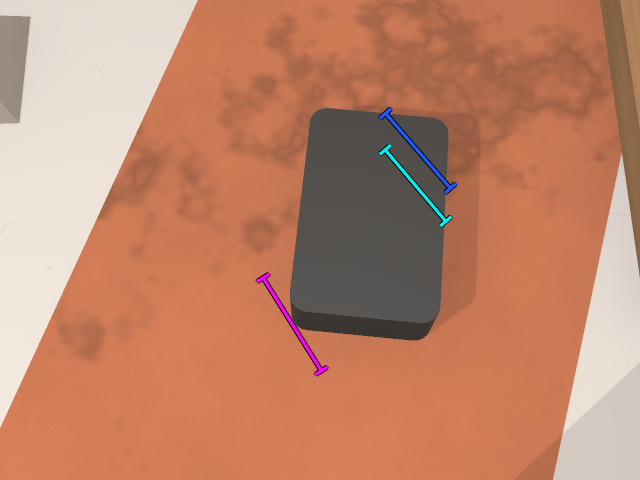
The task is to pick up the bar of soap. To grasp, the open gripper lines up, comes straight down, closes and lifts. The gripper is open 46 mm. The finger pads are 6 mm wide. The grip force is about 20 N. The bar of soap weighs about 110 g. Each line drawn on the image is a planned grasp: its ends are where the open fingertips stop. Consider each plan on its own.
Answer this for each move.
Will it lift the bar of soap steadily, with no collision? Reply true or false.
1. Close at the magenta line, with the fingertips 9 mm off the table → false
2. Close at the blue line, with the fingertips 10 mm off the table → false
